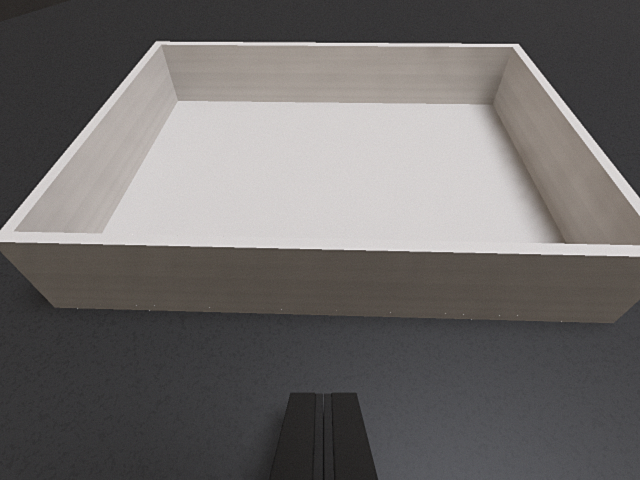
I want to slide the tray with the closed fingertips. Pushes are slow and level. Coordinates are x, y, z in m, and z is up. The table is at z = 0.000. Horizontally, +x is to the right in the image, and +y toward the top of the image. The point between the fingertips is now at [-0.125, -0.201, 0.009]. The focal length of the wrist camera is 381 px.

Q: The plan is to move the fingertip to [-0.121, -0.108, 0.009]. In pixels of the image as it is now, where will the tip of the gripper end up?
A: [329, 185]

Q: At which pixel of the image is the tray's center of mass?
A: [331, 163]

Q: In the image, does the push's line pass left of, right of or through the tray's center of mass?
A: Through it

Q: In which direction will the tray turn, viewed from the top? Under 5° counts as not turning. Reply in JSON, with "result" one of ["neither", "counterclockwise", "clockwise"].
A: {"result": "neither"}

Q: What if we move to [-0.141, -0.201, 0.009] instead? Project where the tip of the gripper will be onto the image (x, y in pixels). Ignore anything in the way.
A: [261, 418]

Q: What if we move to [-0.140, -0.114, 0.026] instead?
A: [281, 161]
